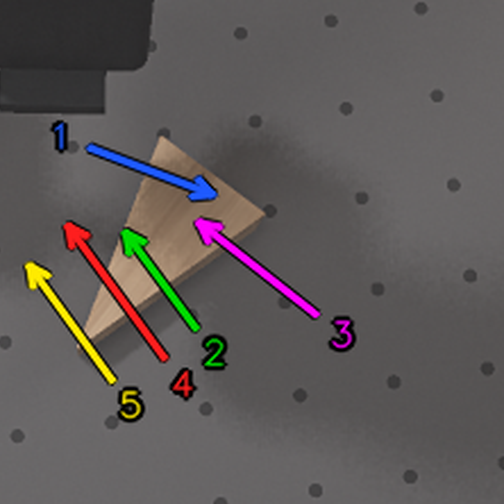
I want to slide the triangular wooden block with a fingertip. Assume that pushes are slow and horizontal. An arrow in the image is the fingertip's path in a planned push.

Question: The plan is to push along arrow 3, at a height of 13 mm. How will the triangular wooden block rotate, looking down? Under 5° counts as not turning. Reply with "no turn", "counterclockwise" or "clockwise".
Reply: counterclockwise
